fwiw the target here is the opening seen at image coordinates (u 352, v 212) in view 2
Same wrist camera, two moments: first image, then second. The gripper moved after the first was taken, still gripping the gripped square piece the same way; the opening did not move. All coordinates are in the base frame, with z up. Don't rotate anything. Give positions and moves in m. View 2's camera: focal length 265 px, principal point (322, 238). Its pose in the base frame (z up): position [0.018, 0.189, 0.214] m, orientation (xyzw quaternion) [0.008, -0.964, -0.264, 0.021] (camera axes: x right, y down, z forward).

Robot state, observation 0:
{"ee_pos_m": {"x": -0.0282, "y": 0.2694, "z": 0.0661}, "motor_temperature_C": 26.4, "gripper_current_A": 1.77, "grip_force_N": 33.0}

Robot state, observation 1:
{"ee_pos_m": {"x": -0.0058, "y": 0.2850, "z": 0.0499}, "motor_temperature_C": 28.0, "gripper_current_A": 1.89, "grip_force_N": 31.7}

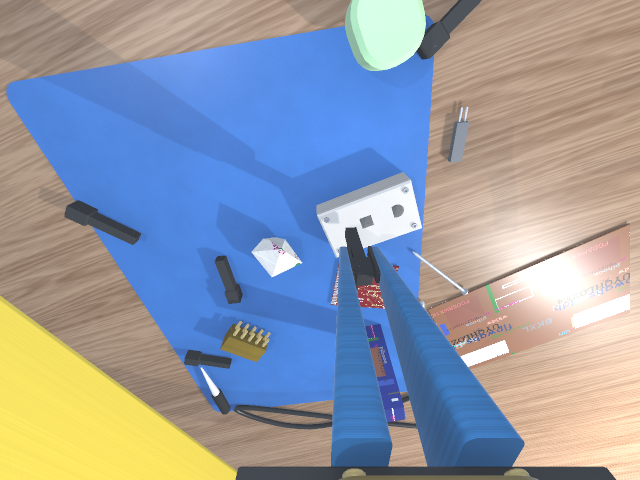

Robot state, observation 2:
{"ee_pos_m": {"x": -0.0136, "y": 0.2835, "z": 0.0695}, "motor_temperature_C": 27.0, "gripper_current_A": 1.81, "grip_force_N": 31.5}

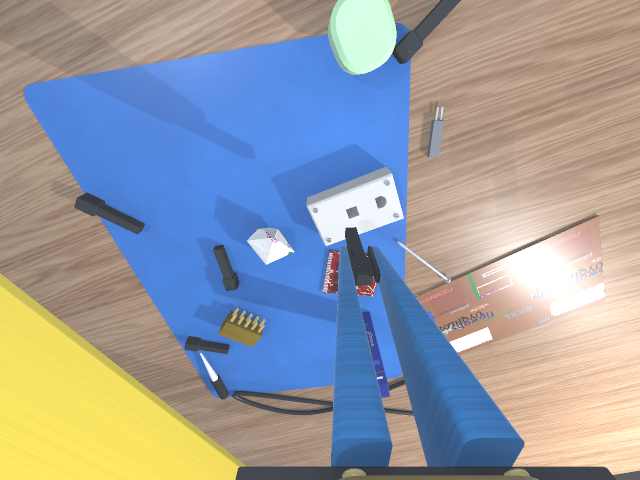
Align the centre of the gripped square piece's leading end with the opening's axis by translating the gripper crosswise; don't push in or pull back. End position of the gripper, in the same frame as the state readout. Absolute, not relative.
{"x": -0.0187, "y": 0.2809, "z": 0.0695}

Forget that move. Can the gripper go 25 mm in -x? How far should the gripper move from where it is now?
{"x": -0.0250, "y": 0.0000, "z": 0.0000}
